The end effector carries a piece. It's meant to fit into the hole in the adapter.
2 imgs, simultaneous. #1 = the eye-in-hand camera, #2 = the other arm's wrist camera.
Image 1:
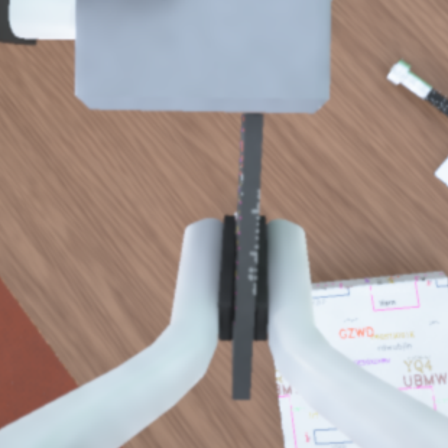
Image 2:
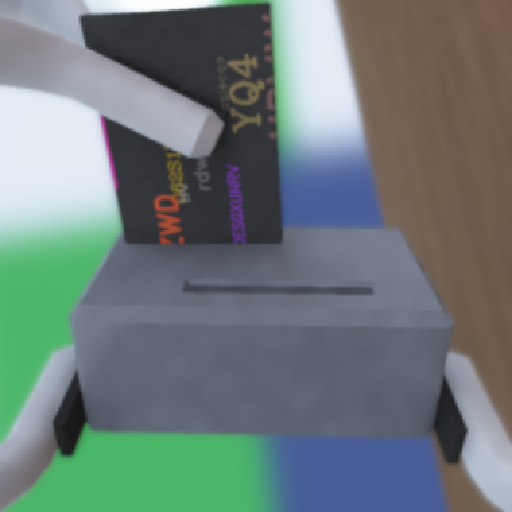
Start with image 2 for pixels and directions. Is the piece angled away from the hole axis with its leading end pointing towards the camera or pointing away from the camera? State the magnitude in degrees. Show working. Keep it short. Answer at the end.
Leading end at [203, 241]
30 mm back along its center line: [175, 25]
If it were straight, that would be at [194, 24]
The difference has a component of 0.6 px towards the camera
At about 0.81 px/mm, that's 0.6 / 0.81 = 0.7 mm
Its rear end leans asin(0.7 / 30) = 1° that way, so its leading end points away from the camera
So: 1° away
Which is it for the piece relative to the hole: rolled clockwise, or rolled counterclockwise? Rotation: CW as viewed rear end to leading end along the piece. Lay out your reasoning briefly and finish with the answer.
Across its leading end, its midline runs from [127, 241] to [282, 241]
Matched to the hole, that would run from [124, 245] to [282, 236]
So it's rolled about 7° clockwise
So: Clockwise
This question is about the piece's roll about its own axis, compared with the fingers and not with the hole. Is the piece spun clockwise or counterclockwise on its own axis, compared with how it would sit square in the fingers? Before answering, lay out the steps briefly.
Across its leading end, its midline runs from [127, 241] to [282, 241]
Square in the fingers, that would run from [126, 242] to [282, 240]
So it's rolled about 2° clockwise
So: Clockwise
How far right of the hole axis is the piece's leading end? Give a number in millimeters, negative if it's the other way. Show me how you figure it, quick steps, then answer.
Leading end at [203, 241], hole at [281, 286]
Gap along the axis ≈ 1.0 mm
Pushed straight in, it lands at [203, 247]
Its miss has a component of 76.9 px left
Scale that way ≈ 7.06 px/mm
Offset = 76.9 / 7.06 = 10.9 mm
So: -10.9
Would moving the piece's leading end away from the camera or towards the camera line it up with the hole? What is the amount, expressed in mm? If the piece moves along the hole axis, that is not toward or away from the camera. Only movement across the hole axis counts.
12.5 mm towards
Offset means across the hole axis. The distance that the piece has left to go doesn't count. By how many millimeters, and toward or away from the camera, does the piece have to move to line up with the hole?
12.5 mm toward the camera.
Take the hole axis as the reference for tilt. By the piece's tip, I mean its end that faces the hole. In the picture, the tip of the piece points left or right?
right
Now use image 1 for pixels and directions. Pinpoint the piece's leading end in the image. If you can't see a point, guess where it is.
[251, 113]
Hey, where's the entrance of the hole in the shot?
[181, 101]
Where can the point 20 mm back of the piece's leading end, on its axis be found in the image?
[243, 264]
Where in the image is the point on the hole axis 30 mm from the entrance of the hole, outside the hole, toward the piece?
[180, 291]
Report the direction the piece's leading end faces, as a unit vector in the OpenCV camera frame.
[0.05, -1.00, 0.03]
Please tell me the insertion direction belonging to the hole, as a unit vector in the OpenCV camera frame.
[0.01, -1.00, -0.04]
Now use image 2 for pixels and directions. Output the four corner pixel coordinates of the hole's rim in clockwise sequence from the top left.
[189, 280], [372, 283], [376, 292], [187, 290]
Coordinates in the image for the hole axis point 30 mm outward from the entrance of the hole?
[288, 41]
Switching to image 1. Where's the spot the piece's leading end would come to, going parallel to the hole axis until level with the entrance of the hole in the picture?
[251, 105]
